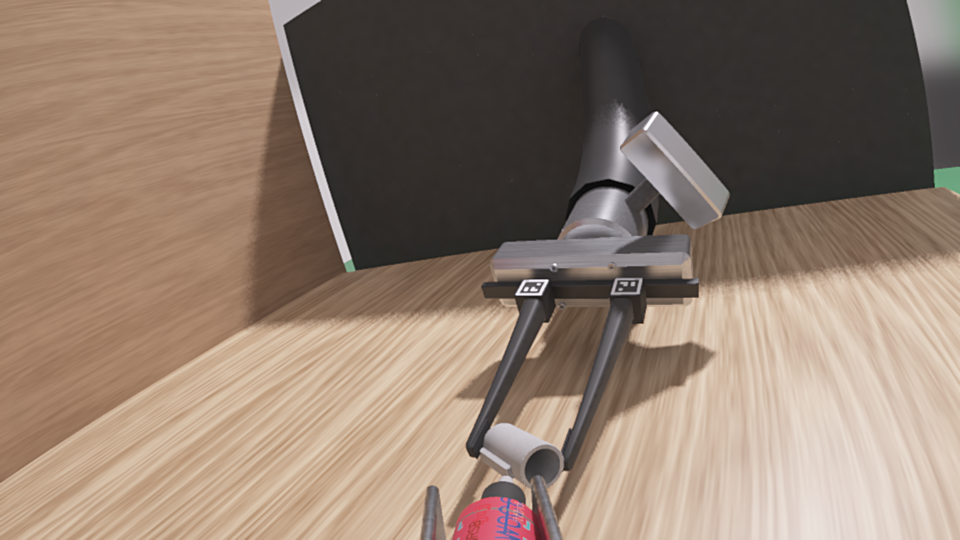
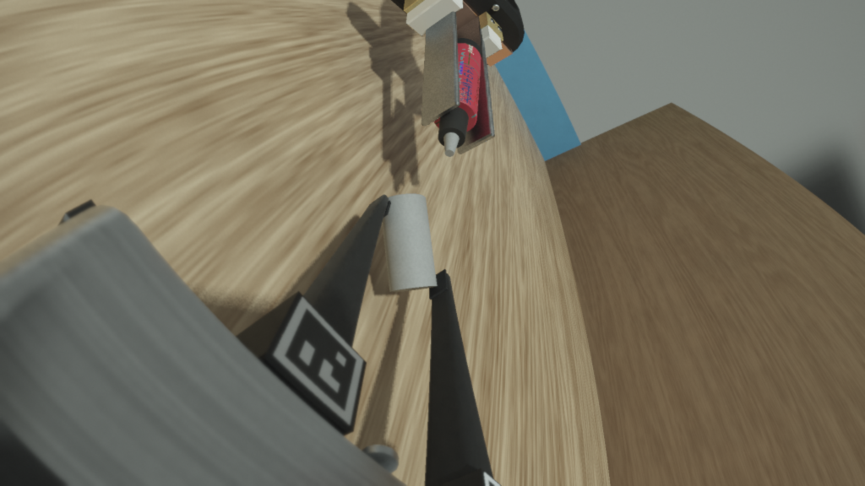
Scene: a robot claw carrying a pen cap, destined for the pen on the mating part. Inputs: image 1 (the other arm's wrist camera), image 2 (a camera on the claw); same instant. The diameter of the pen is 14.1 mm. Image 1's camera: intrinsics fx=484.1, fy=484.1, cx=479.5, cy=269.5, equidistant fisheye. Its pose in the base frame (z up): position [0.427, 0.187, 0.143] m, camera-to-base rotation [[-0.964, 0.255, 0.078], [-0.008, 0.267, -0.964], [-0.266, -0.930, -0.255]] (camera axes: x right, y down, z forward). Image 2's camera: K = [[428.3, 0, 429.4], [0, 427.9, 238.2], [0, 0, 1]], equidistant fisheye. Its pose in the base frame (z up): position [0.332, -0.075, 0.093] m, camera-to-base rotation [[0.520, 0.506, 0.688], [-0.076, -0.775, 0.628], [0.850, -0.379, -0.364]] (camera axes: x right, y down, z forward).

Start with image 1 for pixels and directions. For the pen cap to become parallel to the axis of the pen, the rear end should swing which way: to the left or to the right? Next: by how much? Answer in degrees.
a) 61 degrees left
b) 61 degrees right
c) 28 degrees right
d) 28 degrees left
c
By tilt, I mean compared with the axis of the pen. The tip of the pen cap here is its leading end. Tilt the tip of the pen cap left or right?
Left
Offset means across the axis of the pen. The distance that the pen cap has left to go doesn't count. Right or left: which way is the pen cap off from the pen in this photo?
It's off to the right.
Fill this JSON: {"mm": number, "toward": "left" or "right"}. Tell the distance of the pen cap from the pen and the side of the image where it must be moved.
{"mm": 11.8, "toward": "left"}
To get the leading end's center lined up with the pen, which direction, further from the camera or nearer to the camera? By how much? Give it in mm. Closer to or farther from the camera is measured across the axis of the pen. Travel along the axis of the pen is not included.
10.7 mm nearer
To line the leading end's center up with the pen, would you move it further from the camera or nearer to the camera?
Nearer
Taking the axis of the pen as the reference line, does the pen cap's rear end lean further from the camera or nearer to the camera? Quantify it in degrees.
11 degrees further
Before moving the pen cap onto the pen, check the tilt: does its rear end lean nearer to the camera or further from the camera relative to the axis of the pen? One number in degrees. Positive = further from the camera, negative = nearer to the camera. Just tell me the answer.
+11
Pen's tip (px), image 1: (506, 481)
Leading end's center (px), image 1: (542, 467)
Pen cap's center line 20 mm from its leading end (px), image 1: (518, 453)
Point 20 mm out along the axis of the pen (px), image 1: (510, 452)
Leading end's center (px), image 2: (402, 200)
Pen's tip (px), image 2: (449, 153)
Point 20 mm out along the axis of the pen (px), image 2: (444, 185)
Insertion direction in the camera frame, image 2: [0.12, -0.80, 0.58]
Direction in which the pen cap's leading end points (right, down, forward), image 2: [-0.13, -0.98, 0.16]
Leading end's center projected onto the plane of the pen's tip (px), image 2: (413, 150)
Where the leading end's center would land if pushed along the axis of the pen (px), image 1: (542, 512)
